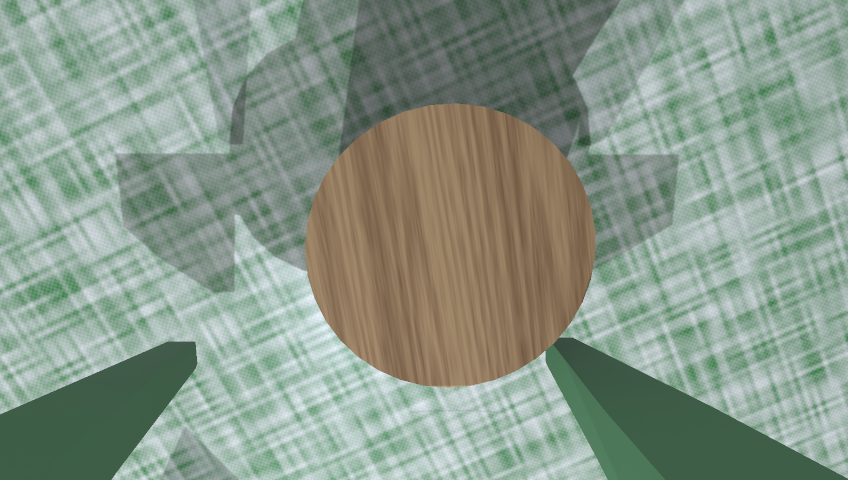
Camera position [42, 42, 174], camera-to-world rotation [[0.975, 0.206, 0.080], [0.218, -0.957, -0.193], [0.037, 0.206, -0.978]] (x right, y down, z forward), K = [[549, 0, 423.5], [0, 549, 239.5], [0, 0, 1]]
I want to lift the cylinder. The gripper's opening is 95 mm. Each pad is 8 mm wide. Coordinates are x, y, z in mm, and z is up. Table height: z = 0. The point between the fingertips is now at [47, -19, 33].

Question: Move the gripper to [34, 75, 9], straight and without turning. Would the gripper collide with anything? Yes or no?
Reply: Yes

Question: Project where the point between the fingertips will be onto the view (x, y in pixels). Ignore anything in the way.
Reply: [400, 1]

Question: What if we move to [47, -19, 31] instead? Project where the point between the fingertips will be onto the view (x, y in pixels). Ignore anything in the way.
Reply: [373, 347]

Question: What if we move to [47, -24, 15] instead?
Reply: [372, 343]

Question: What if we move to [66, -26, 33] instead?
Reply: [436, 387]
